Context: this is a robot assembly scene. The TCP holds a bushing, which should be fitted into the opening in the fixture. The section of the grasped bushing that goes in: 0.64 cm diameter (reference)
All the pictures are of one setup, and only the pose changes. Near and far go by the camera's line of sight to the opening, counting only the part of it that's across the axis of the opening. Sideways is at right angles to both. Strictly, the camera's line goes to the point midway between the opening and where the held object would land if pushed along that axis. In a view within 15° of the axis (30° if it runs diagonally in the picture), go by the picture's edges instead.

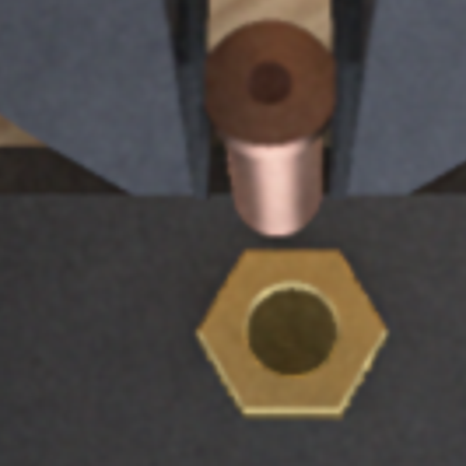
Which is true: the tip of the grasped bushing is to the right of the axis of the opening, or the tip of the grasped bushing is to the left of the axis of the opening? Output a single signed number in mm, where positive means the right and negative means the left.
-1.5

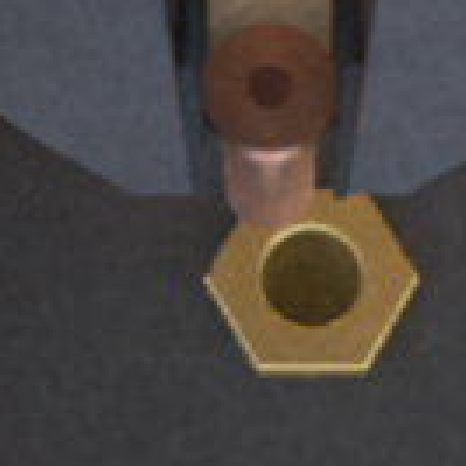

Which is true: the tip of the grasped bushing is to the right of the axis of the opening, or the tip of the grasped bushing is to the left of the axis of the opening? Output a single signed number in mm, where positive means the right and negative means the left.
-3.5

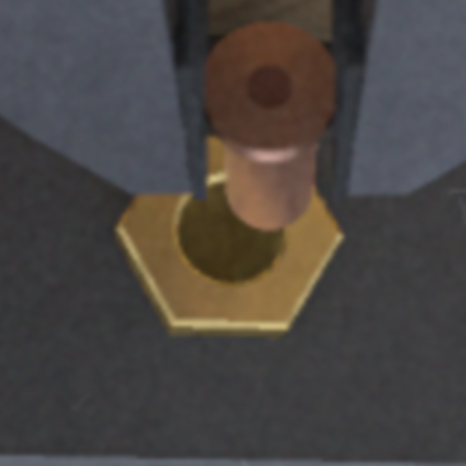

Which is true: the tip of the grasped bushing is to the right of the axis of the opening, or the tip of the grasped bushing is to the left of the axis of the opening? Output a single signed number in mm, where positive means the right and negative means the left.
1.5
